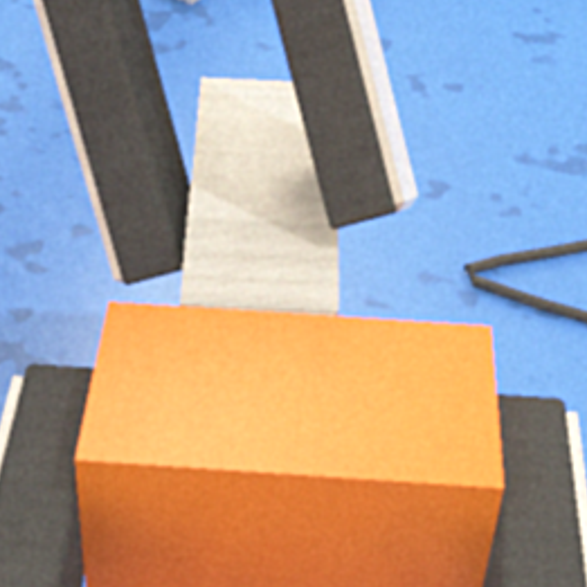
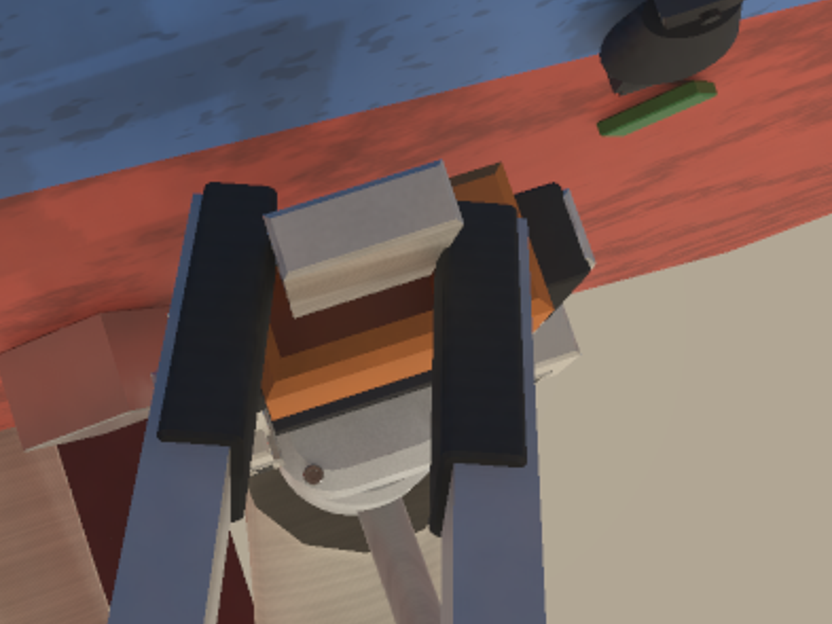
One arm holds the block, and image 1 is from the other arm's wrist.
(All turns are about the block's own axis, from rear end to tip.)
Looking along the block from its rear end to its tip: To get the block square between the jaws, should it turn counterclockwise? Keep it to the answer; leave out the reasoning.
No

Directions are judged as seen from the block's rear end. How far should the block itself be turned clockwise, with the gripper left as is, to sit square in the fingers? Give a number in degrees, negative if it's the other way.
+22

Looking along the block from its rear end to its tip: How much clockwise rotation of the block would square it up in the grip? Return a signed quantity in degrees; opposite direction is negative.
+22
